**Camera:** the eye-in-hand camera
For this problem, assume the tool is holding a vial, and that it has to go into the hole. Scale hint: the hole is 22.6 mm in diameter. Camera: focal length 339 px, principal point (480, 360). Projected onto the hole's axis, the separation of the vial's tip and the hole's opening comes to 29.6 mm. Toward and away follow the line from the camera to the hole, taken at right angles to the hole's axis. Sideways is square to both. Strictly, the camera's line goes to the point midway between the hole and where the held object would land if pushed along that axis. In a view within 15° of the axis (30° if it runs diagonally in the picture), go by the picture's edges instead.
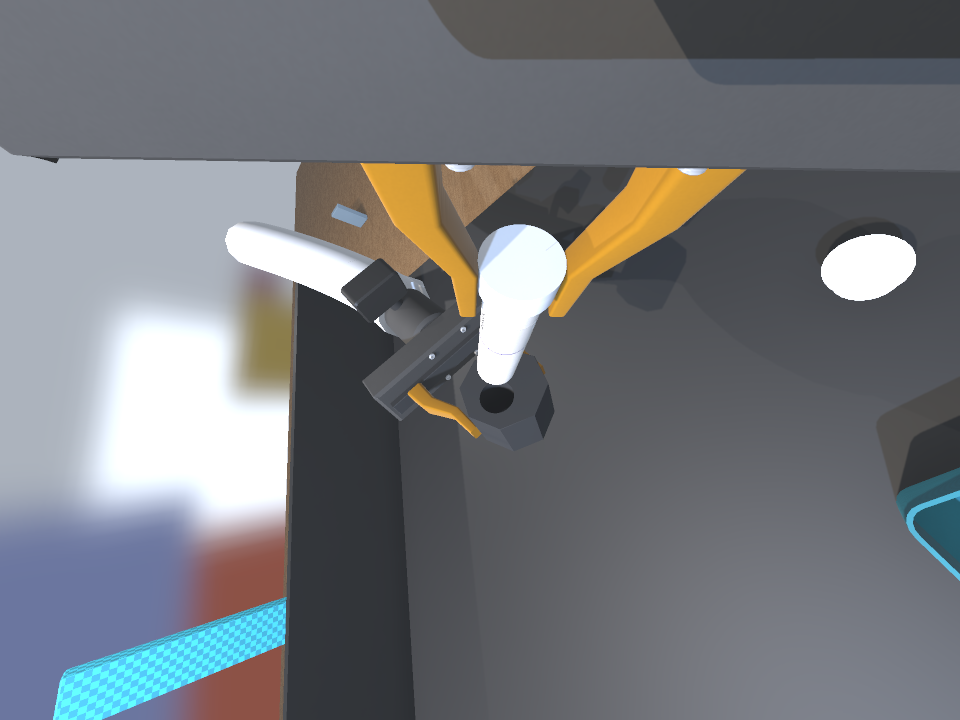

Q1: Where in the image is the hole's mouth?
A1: (496, 396)

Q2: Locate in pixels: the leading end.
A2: (495, 366)

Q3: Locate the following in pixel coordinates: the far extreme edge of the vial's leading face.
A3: (489, 351)

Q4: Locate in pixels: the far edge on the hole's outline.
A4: (490, 383)

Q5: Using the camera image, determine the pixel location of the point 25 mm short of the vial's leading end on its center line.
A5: (499, 351)

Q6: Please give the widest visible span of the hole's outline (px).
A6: 35

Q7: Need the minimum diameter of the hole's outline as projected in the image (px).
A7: 31

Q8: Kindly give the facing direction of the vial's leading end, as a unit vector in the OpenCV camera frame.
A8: [-0.03, 0.33, 0.94]

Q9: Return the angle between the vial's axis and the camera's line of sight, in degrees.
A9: 18.5

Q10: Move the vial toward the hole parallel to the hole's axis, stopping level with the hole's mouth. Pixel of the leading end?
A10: (506, 389)

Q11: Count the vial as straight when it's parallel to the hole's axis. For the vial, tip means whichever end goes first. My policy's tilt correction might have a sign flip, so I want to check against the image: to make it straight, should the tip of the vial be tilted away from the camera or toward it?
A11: The tip should be tilted toward the camera.

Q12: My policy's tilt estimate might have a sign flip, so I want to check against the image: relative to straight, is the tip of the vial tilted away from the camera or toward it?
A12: The tip is tilted away from the camera.

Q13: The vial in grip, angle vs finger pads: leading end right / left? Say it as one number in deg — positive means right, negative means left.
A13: 0.0

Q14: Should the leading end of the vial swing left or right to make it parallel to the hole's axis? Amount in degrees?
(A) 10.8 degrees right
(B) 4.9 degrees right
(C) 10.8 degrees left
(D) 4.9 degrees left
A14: A

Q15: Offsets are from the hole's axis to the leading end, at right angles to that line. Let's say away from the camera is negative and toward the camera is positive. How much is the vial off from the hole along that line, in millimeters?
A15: -2 mm

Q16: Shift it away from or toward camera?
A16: Toward

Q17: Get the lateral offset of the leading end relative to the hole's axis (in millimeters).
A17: 8
